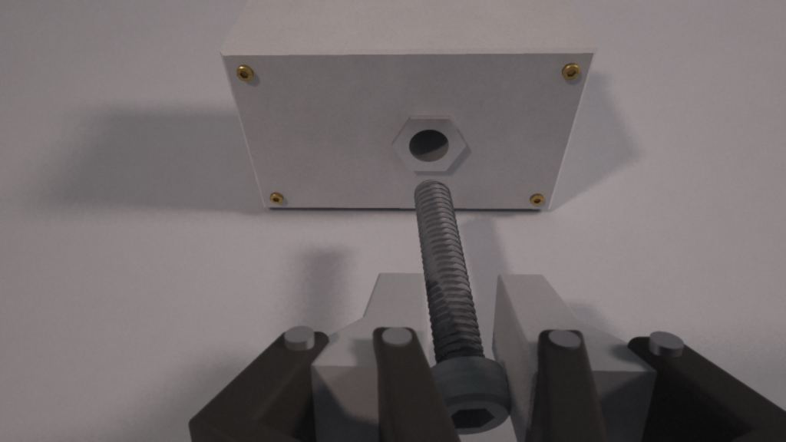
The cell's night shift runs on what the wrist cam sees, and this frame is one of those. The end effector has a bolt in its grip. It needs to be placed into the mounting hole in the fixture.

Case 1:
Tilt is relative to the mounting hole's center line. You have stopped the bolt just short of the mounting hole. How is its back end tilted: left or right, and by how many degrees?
Right, 5°
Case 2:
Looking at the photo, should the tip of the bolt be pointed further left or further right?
It should be pointed further right.
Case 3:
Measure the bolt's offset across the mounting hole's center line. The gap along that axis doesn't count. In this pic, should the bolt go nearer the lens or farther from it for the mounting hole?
Nearer
